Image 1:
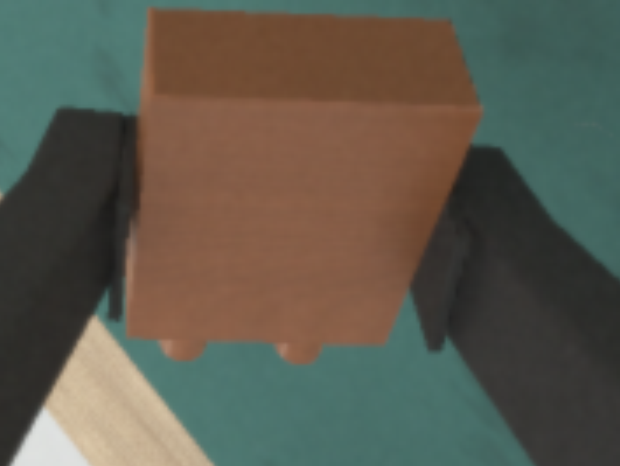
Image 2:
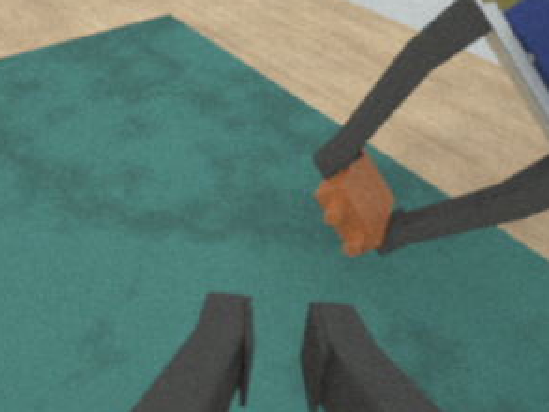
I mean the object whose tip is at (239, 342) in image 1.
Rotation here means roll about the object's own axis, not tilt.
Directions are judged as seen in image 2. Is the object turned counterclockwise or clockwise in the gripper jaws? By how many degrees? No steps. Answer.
Clockwise, 4.3 deg
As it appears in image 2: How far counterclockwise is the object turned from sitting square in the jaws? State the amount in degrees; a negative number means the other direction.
-4.3
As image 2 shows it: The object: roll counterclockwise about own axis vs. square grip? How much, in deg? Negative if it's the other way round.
-4.3
